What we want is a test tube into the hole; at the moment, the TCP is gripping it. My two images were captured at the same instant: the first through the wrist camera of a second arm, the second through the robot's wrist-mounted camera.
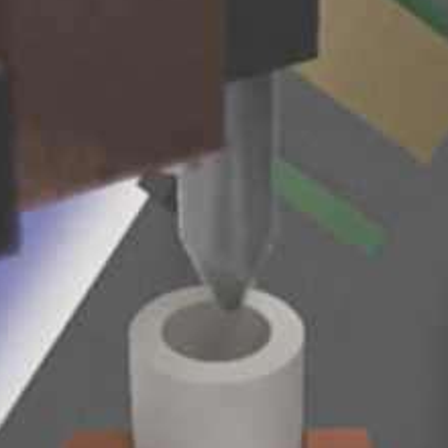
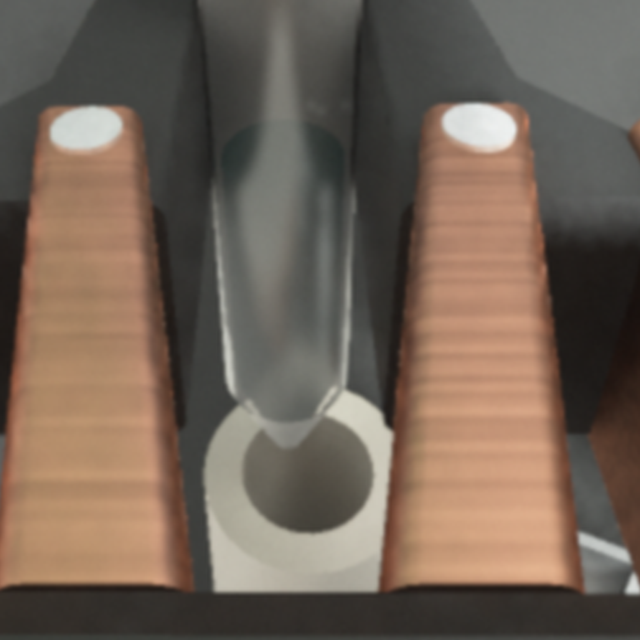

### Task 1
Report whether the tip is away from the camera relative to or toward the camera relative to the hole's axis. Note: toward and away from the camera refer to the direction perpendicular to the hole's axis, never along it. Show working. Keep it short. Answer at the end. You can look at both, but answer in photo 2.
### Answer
Photo 2: tip at (287, 436), hole at (307, 469)
Photo 1: tip at (230, 310), hole at (216, 329)
Let g be the gap along the axis, d the offset away from photo 2's camera, and s the offset to the right in photo 2
s ≈ -2.6 mm
In photo 2 it looks 4.0 mm out along the axis: 0.55 g + 0.84 d + 0.02 s = 4.0
In photo 1 it looks 2.9 mm out along the axis: 0.84 g + 0.31 d - 0.44 s = 2.9
Solving: g = 0.4 mm, d = 4.6 mm
=> away
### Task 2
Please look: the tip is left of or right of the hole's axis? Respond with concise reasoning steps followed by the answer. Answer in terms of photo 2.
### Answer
Tip at (287, 436), hole at (307, 469)
Gap along the axis ≈ 0.4 mm
Pushed straight in, it lands at (287, 437)
Its miss has a component of 19.8 px left
Scale that way ≈ 7.68 px/mm
Offset = 19.8 / 7.68 = 2.6 mm
=> left
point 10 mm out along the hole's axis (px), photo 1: (215, 270)
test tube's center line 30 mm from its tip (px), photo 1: (227, 131)
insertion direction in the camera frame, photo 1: [0.01, 0.96, 0.29]
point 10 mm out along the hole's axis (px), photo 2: (308, 420)
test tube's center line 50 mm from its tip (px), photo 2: (282, 136)
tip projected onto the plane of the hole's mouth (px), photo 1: (230, 312)
